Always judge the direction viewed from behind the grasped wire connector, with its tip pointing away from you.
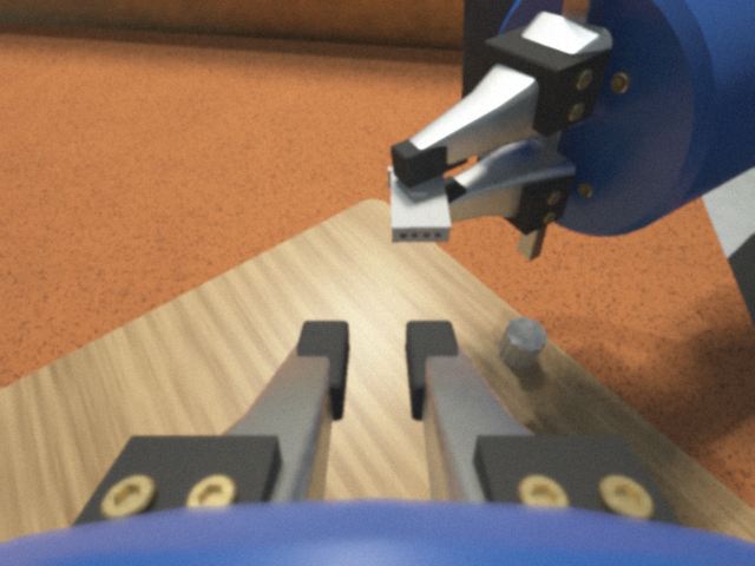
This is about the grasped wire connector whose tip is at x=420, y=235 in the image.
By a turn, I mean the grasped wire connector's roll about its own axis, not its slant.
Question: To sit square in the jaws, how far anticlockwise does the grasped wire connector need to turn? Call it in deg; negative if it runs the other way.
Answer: -6
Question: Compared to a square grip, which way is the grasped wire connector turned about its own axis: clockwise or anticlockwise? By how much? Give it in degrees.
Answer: 6° anticlockwise
